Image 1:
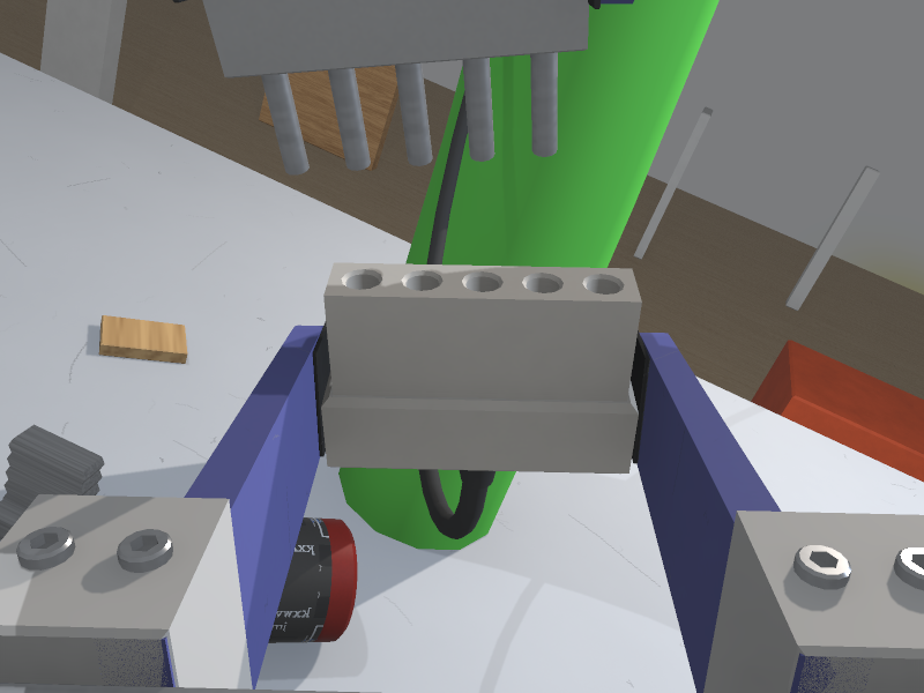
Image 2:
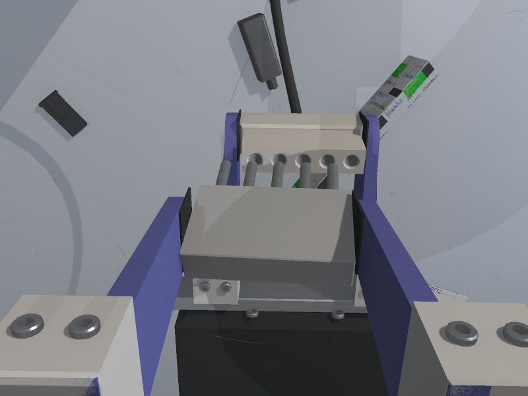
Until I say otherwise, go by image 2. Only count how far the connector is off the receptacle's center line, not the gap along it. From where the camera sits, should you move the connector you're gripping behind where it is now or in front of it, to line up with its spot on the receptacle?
Behind
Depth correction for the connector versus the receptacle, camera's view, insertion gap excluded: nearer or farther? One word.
farther
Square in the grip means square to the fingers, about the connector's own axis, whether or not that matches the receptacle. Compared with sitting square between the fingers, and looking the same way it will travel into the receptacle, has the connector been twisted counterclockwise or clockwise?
counterclockwise
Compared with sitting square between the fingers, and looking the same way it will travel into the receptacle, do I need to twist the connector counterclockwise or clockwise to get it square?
clockwise
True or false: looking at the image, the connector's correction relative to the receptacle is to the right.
True
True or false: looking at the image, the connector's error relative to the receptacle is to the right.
False
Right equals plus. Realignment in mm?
7.7 mm
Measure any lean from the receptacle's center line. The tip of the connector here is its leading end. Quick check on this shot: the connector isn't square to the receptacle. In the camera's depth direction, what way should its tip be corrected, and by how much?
Away from the camera, 10°
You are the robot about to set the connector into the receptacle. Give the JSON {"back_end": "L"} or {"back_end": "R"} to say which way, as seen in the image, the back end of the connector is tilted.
{"back_end": "L"}
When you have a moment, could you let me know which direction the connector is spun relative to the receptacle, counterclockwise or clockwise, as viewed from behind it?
Counterclockwise
